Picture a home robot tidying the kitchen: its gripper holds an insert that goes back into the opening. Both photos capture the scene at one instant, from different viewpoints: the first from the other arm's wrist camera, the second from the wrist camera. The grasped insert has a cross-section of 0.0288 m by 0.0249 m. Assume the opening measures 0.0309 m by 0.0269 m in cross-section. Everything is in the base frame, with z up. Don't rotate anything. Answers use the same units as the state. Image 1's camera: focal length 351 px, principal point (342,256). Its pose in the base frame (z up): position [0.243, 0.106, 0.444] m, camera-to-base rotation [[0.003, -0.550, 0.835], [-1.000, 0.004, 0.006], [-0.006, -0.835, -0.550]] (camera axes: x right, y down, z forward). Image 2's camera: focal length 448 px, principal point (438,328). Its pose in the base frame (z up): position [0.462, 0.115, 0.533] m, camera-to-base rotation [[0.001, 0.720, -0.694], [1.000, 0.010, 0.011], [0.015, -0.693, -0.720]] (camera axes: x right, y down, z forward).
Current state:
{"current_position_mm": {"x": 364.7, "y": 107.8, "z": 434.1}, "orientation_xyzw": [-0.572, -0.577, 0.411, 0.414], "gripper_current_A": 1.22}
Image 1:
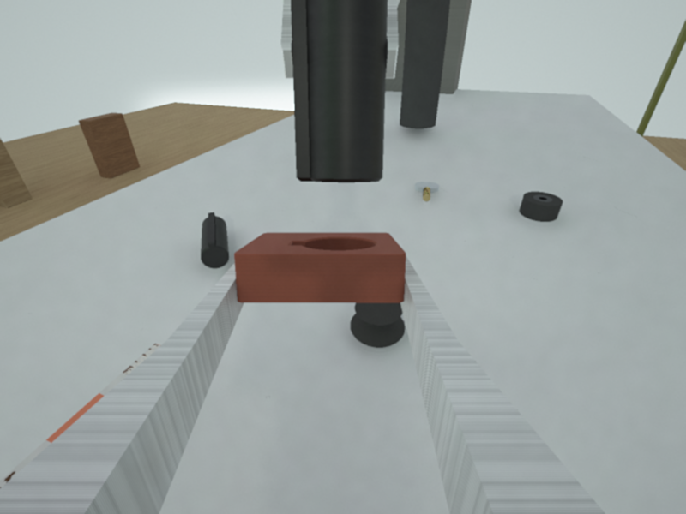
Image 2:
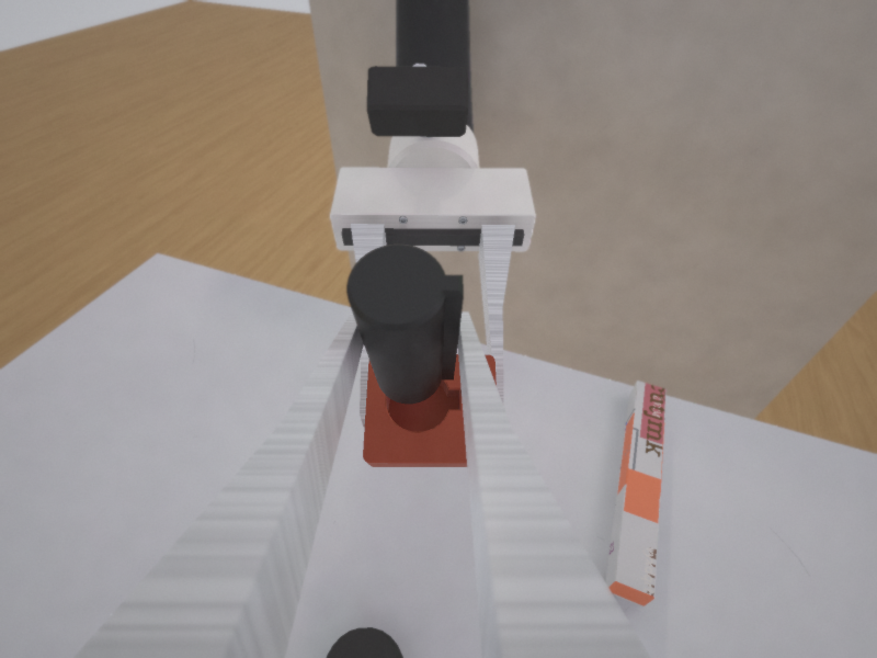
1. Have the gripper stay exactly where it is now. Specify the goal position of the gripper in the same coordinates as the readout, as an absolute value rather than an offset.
{"x": 364.7, "y": 107.8, "z": 434.1}
